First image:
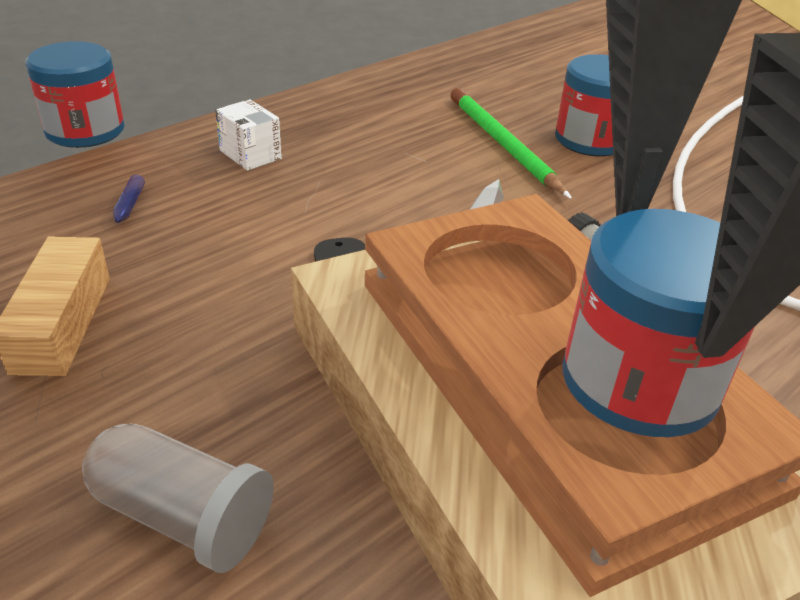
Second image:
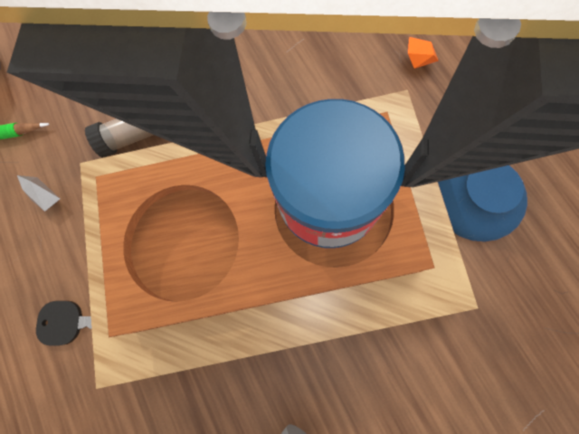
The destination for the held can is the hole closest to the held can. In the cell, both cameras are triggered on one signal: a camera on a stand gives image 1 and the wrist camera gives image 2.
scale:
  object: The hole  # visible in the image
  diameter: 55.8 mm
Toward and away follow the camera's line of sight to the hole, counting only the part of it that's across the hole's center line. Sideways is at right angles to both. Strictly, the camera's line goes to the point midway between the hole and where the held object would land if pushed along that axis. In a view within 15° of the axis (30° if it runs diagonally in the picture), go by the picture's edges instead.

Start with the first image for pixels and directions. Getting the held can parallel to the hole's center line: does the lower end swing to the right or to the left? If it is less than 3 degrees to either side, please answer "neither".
neither
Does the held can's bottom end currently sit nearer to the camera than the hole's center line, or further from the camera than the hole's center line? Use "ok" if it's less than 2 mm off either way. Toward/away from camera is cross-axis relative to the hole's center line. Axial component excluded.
further
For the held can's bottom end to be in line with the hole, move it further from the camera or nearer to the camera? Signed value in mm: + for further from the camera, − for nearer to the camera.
-3.5
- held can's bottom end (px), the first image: (639, 383)
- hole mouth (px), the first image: (629, 400)
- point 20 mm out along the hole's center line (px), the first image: (645, 351)
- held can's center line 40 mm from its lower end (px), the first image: (673, 276)
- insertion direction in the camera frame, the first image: [-0.04, 0.78, 0.62]
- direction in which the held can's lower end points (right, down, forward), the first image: [-0.04, 0.78, 0.62]
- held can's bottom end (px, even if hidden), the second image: (329, 198)
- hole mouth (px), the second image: (333, 207)
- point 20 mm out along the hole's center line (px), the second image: (336, 195)
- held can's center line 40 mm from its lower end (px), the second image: (333, 167)
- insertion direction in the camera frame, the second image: [0.07, 0.23, 0.97]
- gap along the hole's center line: 4.7 mm
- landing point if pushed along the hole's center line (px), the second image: (328, 201)
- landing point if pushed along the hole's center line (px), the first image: (635, 394)
